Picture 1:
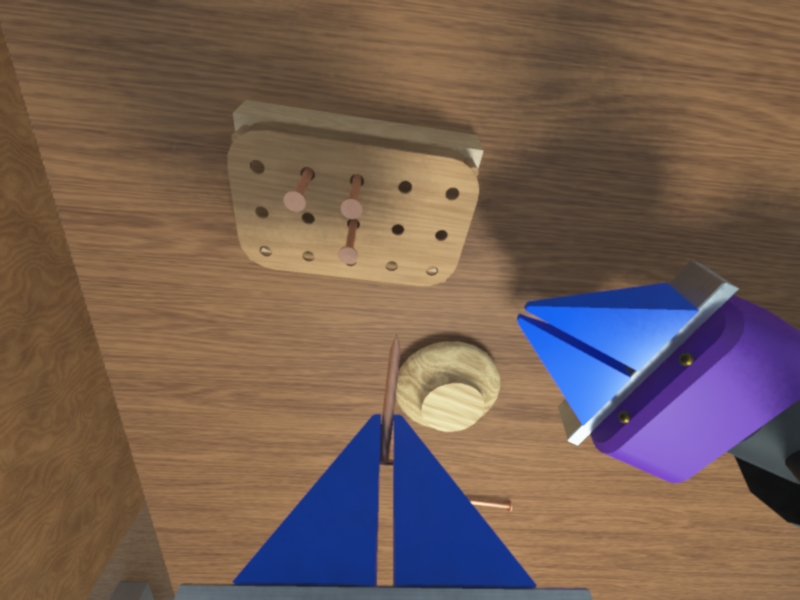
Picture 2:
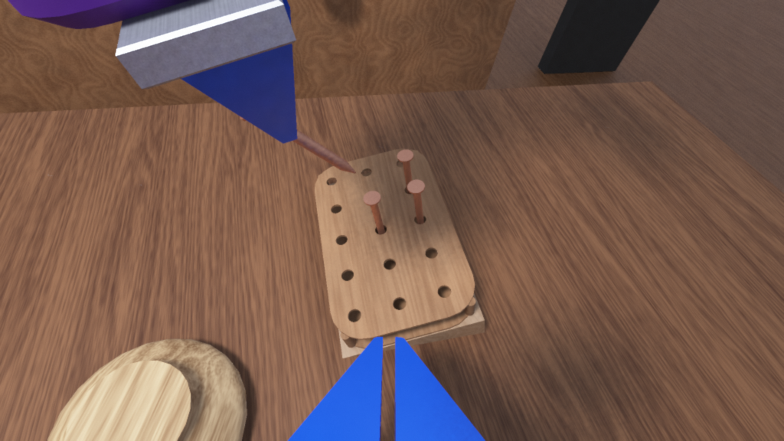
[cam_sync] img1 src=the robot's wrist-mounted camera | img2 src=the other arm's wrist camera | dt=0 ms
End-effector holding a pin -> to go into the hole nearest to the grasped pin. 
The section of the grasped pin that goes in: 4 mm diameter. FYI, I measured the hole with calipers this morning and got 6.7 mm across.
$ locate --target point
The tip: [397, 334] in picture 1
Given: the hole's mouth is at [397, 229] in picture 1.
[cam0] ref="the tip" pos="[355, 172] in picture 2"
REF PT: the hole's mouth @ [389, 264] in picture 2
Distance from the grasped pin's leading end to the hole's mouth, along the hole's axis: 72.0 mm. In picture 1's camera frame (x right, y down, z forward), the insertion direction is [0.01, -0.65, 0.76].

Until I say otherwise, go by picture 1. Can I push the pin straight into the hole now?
No. Swing the pin's back end 7° right and 33° towards the camera, pivoting on its tip. Shift the pin 1.0 mm right and 2.8 mm towards the camera. Then push it straight in.
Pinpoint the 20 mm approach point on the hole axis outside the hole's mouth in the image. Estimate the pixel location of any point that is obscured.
[398, 251]
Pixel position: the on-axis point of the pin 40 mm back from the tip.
[384, 449]
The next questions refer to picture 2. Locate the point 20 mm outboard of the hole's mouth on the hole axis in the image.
[384, 244]
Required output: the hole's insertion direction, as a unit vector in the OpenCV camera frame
[0.13, 0.57, 0.81]
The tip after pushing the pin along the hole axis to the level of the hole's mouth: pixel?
[384, 264]
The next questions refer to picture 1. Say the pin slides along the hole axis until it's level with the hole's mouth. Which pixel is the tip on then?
[395, 234]
